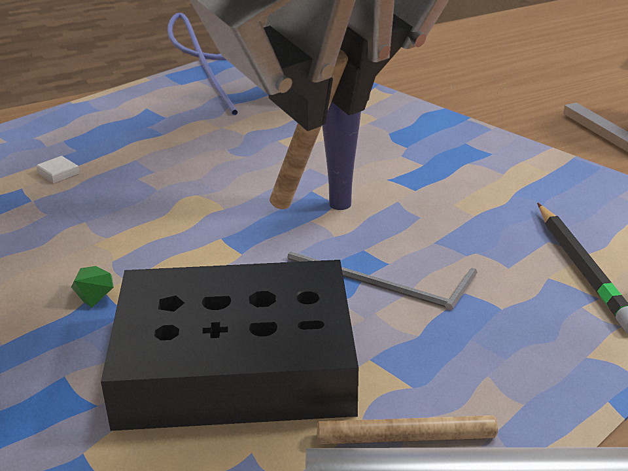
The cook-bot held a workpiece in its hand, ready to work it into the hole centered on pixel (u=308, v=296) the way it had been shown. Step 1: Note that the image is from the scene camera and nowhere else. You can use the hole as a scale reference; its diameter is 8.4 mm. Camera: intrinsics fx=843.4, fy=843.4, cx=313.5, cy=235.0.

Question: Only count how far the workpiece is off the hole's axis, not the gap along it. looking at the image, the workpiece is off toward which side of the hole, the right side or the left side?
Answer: the left side
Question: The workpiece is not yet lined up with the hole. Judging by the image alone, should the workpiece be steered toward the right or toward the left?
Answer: Toward the right
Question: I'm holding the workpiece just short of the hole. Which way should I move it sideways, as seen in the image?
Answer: Right.
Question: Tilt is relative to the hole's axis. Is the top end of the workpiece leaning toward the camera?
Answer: Yes
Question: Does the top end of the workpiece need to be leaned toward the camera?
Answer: No
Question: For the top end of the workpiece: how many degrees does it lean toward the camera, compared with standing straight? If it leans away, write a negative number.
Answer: +9.3°
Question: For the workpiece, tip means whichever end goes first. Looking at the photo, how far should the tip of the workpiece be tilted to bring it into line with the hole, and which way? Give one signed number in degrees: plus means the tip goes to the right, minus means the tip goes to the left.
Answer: 18.4°
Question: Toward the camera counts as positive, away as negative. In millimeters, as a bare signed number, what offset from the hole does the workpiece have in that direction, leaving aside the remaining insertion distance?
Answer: 5
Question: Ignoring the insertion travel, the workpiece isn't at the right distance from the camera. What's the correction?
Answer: Move it farther from the camera.
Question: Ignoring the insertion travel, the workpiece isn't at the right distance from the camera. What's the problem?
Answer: It's too close to the camera.
